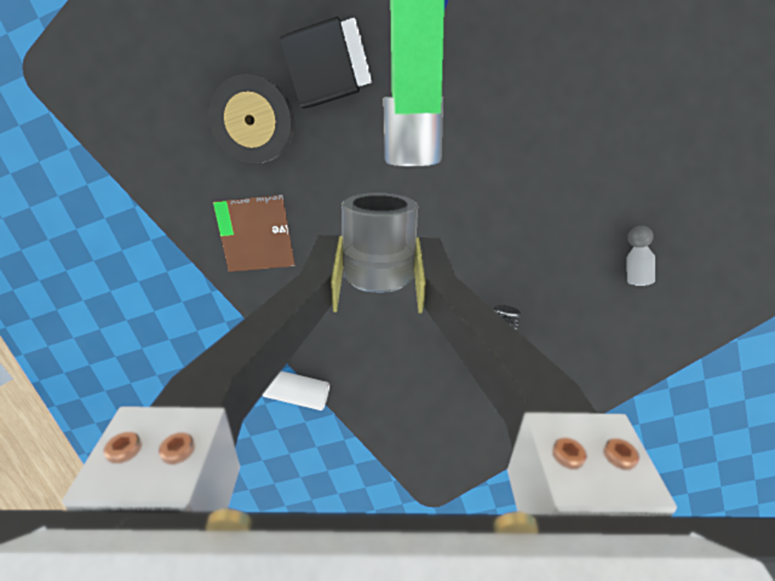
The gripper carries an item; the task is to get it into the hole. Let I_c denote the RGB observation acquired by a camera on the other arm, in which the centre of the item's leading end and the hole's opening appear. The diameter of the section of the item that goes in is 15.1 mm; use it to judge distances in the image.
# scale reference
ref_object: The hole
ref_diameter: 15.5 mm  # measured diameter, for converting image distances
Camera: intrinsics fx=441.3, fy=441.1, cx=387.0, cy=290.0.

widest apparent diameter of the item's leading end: 54 px
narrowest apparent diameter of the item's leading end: 8 px
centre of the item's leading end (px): [413, 161]
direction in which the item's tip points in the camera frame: [0.02, 0.91, 0.42]
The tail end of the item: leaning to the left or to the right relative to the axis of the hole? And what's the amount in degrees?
left, 3°
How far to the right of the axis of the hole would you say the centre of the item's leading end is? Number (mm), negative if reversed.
9
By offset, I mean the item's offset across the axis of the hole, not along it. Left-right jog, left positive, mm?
9 mm
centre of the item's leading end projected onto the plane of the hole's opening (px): [410, 205]
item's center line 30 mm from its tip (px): [413, 31]
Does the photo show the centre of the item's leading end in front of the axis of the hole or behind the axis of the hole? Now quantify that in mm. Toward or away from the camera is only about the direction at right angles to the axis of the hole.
in front, 1 mm
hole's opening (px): [380, 202]
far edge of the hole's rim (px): [381, 195]
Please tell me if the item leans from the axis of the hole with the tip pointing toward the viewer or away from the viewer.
toward
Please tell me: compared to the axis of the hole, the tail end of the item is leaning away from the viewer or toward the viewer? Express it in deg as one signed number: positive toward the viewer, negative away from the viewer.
-3
